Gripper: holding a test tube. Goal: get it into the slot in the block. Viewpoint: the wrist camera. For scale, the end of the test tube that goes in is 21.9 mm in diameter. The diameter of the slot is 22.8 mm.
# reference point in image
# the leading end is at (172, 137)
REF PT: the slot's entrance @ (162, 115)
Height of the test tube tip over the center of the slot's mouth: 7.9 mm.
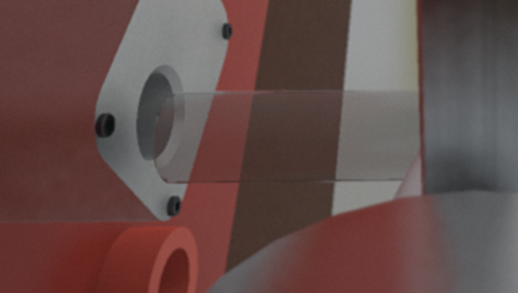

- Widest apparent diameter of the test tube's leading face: 83 px
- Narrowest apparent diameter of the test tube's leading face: 36 px
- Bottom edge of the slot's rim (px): (158, 160)
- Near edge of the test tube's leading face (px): (152, 138)
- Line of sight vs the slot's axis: 65°
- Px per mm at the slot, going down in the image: 3.9
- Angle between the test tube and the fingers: 90°
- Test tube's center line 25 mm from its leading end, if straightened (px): (274, 136)
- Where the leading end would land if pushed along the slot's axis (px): (139, 137)

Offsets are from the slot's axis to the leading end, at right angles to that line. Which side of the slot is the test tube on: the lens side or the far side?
the lens side

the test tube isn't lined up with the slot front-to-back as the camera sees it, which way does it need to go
back, away from the camera
